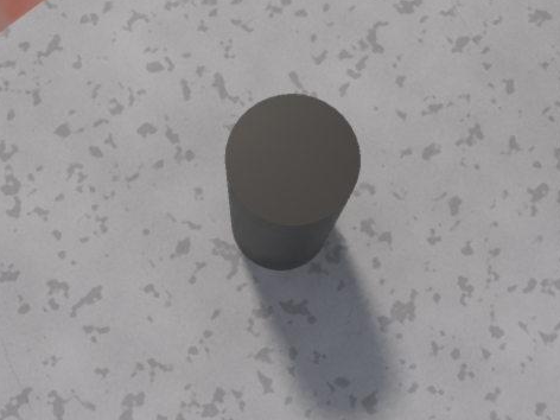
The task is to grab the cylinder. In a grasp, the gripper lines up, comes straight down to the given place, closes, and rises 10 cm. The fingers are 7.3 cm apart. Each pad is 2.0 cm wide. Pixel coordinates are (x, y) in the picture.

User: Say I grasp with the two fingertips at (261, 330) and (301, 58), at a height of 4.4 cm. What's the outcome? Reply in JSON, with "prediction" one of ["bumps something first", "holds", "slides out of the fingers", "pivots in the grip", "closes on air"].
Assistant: {"prediction": "holds"}
